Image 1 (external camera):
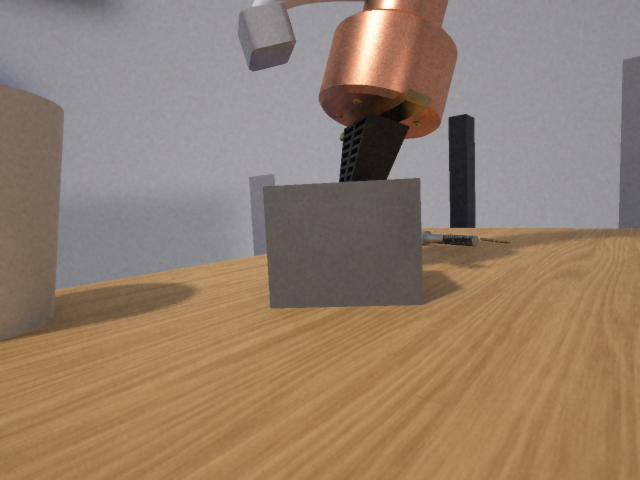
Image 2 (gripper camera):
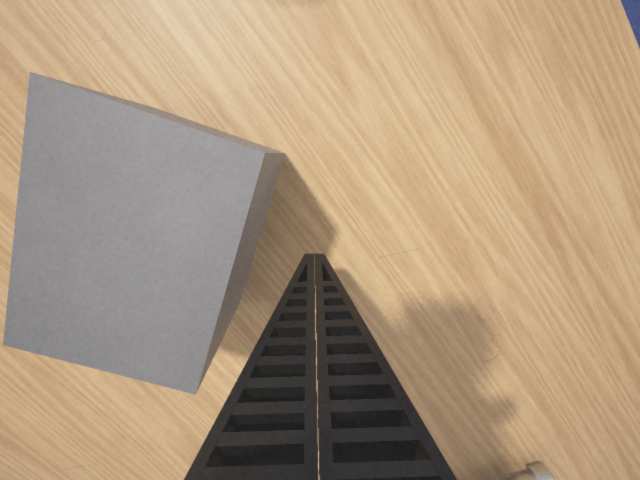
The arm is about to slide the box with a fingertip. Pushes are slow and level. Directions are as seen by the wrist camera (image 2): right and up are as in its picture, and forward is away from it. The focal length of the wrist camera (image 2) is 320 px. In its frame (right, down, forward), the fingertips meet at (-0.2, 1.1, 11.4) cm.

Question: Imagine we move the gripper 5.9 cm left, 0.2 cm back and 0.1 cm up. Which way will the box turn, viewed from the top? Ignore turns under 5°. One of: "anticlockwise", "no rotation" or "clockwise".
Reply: clockwise

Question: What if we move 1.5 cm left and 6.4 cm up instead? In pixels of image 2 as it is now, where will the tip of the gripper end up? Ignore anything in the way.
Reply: (274, 91)
